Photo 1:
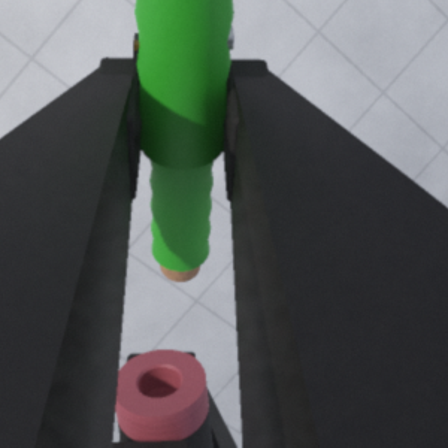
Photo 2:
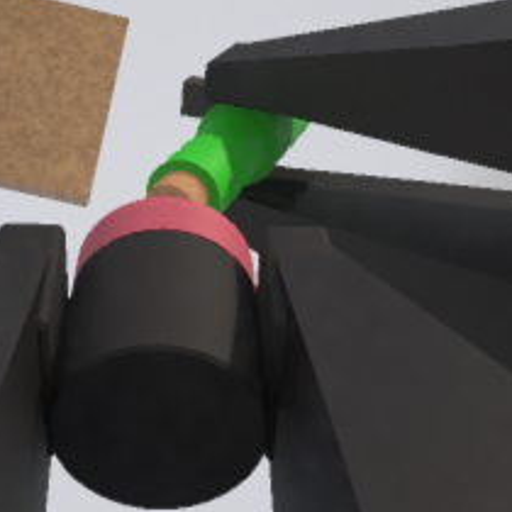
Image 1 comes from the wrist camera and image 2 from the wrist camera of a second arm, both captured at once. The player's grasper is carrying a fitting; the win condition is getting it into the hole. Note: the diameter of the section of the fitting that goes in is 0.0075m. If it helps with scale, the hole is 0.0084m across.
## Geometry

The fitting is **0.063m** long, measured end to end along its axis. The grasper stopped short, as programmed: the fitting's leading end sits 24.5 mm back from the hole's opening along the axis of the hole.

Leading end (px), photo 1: (180, 266)
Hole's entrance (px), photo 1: (159, 380)
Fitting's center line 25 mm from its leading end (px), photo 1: (181, 163)
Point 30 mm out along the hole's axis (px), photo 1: (142, 241)
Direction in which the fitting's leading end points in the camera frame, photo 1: [0.00, 0.83, 0.55]
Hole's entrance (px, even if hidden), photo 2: (164, 274)
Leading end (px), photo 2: (169, 211)
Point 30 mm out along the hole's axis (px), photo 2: (170, 147)
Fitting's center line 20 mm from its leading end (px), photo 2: (217, 162)
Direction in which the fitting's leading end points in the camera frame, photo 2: [-0.37, 0.40, -0.84]
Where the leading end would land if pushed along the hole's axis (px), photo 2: (164, 324)
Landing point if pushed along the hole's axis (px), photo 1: (191, 379)

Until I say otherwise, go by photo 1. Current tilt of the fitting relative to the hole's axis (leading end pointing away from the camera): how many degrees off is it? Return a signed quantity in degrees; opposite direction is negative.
+21

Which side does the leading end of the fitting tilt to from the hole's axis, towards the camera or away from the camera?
Away

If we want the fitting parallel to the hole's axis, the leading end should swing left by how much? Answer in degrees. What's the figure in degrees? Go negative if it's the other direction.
-4

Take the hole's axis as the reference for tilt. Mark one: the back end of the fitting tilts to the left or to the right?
right

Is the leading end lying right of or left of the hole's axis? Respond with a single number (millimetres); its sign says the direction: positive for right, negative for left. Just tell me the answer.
+6.3

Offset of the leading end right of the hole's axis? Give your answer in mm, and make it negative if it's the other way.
+6.3

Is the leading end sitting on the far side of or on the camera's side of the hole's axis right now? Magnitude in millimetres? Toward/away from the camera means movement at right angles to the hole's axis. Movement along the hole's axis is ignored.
1.0 mm to the camera's side

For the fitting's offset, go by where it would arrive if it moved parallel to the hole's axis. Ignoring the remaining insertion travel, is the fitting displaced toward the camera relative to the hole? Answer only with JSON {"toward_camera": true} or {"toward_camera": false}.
{"toward_camera": true}
